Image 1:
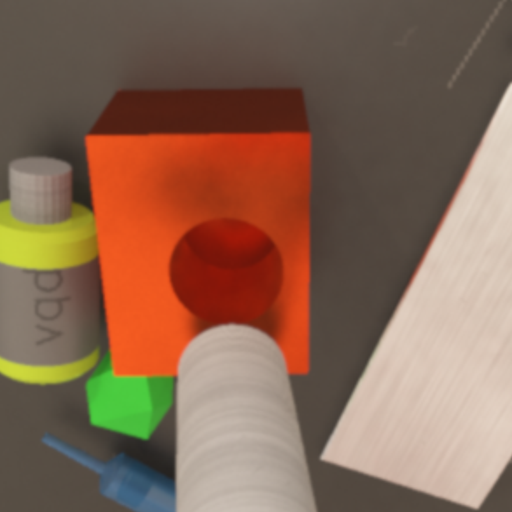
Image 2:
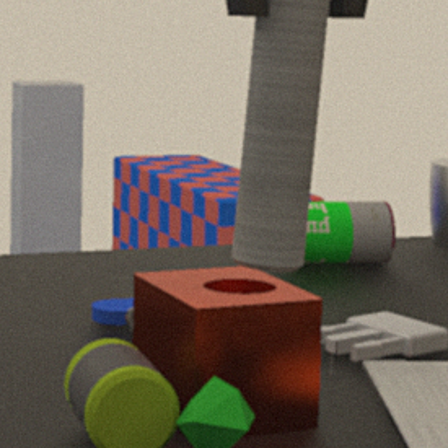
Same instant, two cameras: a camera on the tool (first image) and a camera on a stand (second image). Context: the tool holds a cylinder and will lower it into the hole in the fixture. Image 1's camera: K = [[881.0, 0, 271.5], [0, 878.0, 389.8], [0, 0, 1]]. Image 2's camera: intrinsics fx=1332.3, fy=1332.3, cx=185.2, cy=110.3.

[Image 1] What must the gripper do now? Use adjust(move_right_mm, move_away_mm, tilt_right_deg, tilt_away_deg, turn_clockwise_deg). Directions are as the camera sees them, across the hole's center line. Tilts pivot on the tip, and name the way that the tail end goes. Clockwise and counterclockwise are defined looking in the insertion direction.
adjust(-2.8, -18.1, -4, 1, 0)
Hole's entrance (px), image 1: (226, 273)
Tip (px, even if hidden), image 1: (231, 369)
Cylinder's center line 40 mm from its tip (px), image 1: (242, 476)
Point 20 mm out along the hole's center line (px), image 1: (222, 312)
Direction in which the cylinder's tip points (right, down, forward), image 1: [-0.09, -0.50, 0.86]
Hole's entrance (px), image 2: (239, 286)
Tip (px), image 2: (266, 266)
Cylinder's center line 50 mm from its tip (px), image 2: (281, 114)
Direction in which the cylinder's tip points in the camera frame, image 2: [-0.09, 0.99, 0.05]
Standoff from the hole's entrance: 10 mm
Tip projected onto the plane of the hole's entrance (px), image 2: (265, 297)
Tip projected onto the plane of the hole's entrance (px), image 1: (233, 347)

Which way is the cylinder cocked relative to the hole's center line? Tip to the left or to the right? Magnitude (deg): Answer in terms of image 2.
Left, 4 deg
